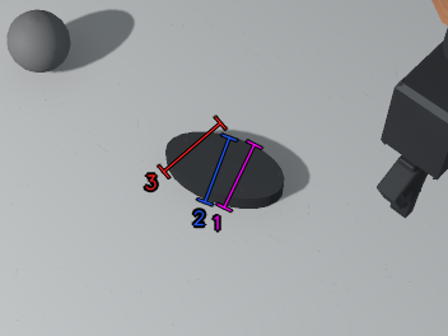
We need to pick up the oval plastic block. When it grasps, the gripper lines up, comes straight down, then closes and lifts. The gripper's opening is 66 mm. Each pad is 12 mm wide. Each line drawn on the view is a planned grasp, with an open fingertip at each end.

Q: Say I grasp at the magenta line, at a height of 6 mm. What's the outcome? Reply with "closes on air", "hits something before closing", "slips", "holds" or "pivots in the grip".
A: holds
